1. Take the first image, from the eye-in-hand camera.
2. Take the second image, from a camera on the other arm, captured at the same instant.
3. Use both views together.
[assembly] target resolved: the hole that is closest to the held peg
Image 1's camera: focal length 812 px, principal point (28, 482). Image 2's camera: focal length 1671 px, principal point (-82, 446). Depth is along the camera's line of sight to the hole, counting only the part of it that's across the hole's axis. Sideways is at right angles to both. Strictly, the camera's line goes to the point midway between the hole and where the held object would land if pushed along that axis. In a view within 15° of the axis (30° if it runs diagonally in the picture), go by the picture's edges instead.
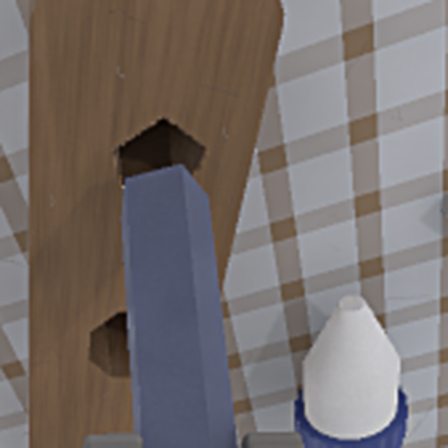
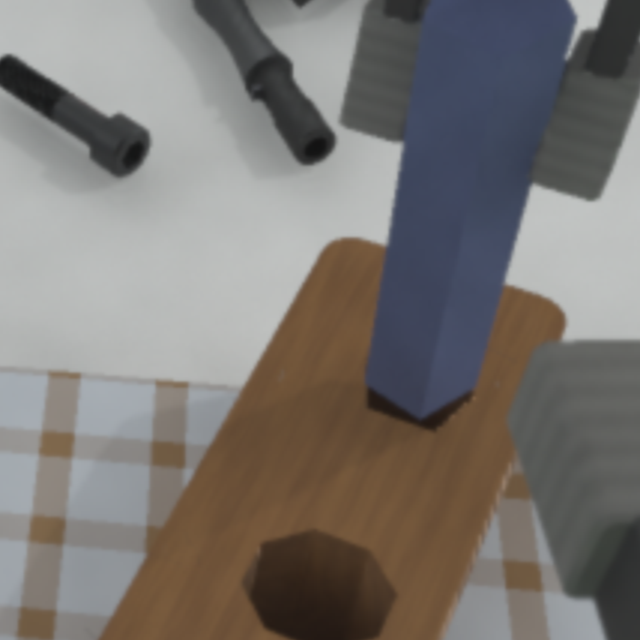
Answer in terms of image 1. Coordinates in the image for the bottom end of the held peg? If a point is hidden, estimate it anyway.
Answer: (161, 198)
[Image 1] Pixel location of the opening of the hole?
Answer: (158, 165)
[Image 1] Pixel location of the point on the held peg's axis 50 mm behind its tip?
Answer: (181, 426)
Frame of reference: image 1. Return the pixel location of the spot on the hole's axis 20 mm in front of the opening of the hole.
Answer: (170, 224)
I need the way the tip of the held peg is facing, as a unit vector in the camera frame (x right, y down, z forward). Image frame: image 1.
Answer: [0.00, -0.92, 0.40]
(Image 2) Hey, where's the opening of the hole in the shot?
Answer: (415, 388)
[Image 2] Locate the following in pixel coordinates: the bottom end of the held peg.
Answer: (419, 370)
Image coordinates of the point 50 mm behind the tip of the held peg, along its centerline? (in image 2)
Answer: (460, 180)
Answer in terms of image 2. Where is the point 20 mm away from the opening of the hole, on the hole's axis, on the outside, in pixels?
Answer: (440, 299)
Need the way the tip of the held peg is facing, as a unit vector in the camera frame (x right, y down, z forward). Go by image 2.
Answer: [0.15, 0.47, 0.87]
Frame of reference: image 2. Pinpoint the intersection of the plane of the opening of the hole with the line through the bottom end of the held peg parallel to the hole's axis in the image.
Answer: (410, 399)
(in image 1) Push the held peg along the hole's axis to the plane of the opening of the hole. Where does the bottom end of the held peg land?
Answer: (157, 178)
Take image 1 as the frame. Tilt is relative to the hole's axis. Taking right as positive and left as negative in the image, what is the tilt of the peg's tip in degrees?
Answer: 5°
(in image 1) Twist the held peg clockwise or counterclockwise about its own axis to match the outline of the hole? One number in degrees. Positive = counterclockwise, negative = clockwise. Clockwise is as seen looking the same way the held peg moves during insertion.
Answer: 16
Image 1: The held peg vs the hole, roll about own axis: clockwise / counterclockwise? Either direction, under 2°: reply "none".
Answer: clockwise
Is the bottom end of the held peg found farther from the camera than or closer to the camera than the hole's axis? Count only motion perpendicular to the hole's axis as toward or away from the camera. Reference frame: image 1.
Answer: farther
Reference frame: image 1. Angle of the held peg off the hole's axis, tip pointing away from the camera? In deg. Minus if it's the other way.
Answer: -14
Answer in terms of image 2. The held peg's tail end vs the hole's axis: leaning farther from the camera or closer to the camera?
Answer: closer
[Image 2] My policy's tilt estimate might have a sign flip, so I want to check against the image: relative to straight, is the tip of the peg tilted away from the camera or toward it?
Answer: The tip is tilted away from the camera.
